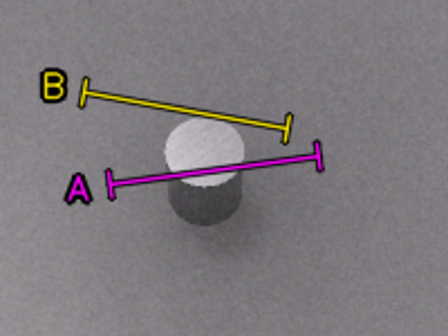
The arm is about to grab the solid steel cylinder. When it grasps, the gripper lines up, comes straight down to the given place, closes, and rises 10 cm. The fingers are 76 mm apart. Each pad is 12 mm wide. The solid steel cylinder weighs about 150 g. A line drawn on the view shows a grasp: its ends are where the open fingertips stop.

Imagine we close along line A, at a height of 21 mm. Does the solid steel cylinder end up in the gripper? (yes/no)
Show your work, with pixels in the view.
Open fingertips: [110, 184] and [318, 156]
Way in: clear.
The fingers overlap it by 9 mm from their tips.
Width at the pads: 27 mm
Once gripped, the pads press on it head-on.
Weight: about 150 g
Center of mass: [204, 172], 3 mm horizontally from the middle of where it's gripped
The pads can hold that.
Answer: yes
